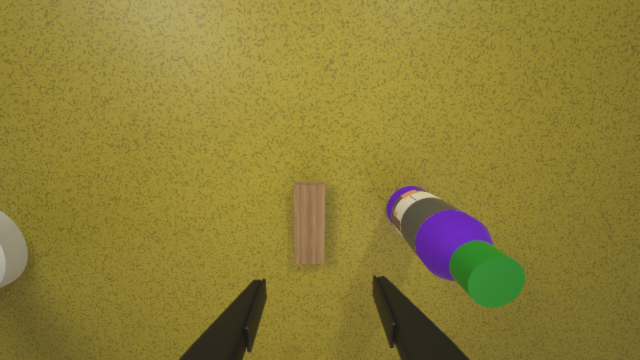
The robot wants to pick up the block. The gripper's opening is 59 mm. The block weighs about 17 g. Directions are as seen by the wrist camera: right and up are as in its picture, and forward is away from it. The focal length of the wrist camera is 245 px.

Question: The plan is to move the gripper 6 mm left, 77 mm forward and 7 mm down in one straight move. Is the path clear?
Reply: Yes
